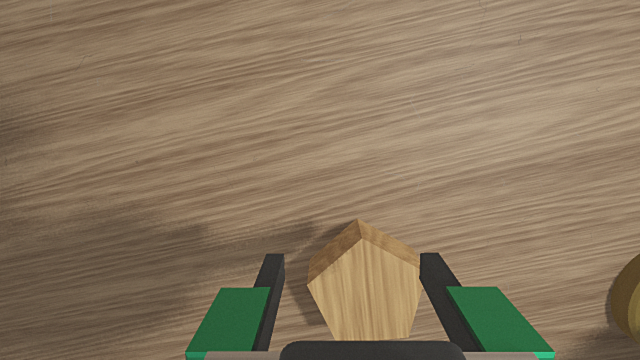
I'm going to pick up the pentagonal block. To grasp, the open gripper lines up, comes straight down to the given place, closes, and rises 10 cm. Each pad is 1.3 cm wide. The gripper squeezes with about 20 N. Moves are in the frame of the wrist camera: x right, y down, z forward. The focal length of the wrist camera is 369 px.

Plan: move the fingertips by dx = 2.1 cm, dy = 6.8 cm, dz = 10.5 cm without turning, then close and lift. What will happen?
It's held firmly, and lifts cleanly.
